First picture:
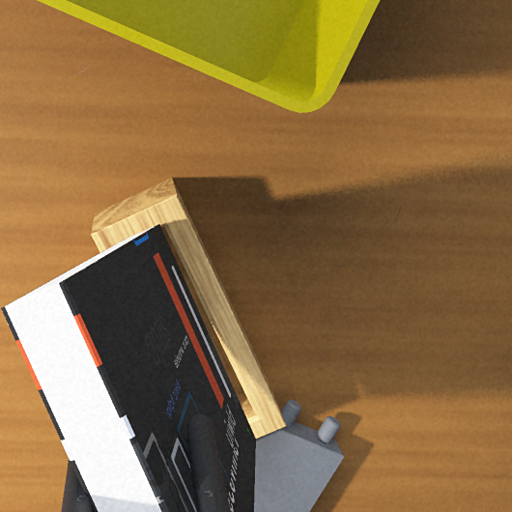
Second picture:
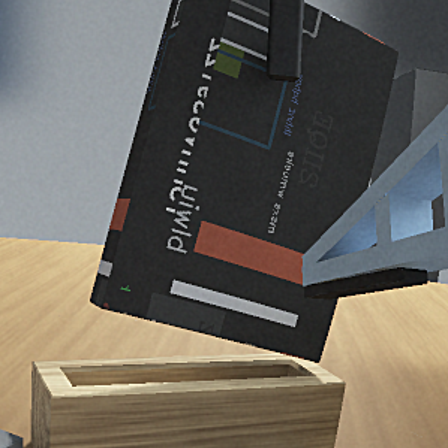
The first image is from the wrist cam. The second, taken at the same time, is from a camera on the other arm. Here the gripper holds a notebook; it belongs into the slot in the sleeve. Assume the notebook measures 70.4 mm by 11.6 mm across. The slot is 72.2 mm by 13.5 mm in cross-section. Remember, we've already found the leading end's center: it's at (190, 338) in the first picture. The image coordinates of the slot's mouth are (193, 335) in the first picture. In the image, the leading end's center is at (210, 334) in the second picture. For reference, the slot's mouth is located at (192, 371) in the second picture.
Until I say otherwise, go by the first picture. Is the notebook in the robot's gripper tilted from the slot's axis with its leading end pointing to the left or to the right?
right
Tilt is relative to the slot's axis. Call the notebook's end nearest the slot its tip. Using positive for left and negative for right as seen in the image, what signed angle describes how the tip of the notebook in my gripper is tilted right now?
-9°
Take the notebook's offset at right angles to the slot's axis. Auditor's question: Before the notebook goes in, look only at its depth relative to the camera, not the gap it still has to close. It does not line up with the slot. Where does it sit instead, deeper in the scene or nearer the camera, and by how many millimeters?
Nearer the camera, 4.3 mm
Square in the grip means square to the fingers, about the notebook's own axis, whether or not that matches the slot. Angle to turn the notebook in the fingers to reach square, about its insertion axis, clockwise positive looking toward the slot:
+23°
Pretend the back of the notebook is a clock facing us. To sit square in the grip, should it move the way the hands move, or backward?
It should move the way the hands move, 23°.
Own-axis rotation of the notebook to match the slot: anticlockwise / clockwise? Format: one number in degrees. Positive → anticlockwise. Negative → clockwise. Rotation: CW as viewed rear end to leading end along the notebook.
0
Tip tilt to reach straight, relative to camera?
12° toward the camera.
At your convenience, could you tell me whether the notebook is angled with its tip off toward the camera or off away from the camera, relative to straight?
Away
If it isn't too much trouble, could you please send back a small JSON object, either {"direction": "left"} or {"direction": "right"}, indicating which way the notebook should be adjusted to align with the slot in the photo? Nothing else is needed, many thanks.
{"direction": "right"}
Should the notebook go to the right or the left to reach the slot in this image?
The right
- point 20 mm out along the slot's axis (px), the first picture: (199, 364)
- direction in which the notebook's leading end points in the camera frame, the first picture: [0.18, -0.10, 0.98]
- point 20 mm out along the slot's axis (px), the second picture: (198, 303)
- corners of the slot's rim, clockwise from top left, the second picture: (63, 368), (289, 360), (311, 374), (74, 384)
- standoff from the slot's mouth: 11.1 mm
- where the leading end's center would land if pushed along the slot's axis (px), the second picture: (206, 370)
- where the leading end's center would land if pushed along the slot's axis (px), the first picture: (187, 323)
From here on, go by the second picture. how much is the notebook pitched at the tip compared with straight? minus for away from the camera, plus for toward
+11°
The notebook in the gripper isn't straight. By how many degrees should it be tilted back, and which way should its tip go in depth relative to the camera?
11°, tip away from the camera
